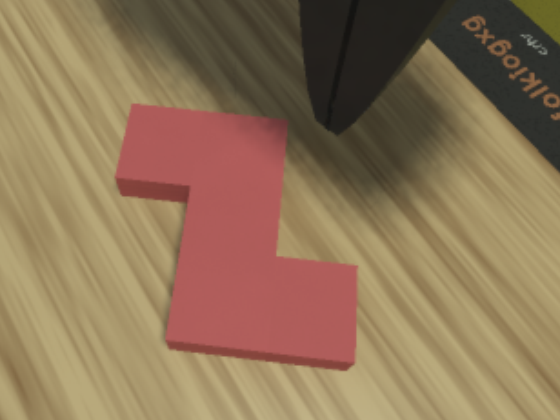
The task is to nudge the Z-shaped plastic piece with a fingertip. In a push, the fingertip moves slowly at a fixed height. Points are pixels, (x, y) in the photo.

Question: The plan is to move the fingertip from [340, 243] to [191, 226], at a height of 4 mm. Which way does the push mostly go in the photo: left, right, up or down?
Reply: left

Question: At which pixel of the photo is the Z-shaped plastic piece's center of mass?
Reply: [231, 228]

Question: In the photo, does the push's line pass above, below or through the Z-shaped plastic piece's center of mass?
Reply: Through it

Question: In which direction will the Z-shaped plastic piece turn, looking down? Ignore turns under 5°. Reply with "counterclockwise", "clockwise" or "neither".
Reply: neither
